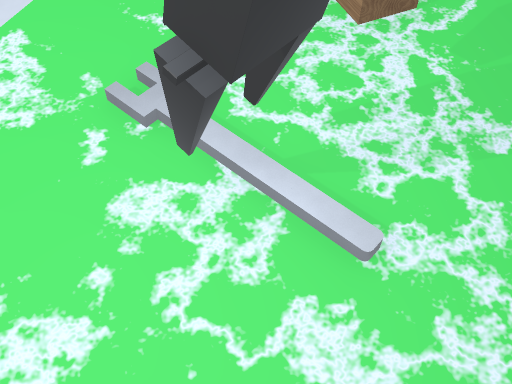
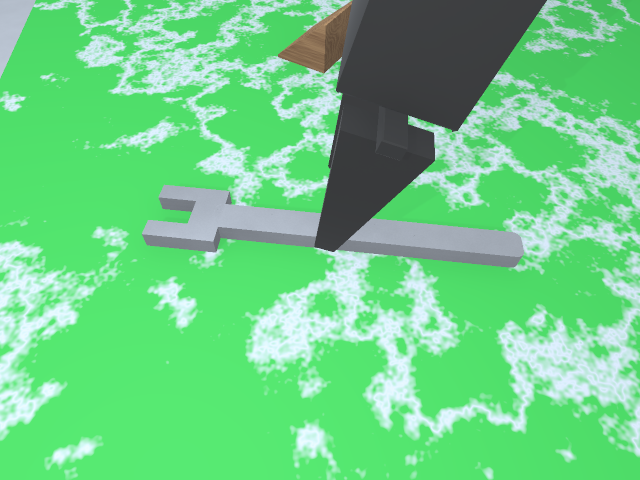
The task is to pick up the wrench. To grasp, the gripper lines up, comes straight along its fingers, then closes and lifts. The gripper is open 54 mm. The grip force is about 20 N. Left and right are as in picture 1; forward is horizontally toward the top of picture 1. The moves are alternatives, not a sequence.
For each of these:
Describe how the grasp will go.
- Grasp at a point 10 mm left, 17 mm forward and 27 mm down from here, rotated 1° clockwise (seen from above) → The fingers miss it, and close on air.
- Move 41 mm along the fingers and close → It's held firmly, and lifts cleanly.
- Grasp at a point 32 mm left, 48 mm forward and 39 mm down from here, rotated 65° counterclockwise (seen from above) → A finger hits the wrench on the way in.
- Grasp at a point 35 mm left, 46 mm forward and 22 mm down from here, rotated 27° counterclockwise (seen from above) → The fingers miss it, and close on air.
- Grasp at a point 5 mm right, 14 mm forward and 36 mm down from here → It's held firmly, and lifts cleanly.
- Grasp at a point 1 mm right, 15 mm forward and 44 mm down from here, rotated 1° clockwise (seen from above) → A finger hits the table on the way in.
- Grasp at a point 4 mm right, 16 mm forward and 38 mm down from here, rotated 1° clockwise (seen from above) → It's held firmly, and lifts cleanly.
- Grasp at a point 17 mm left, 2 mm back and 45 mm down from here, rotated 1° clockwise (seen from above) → A finger hits the wrench on the way in.
